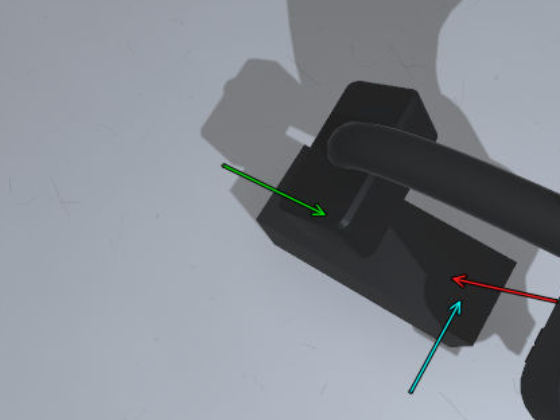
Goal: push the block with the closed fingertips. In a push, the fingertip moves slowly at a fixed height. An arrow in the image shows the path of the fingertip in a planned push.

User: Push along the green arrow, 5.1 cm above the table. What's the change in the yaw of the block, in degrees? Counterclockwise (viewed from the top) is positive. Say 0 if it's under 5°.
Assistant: 0
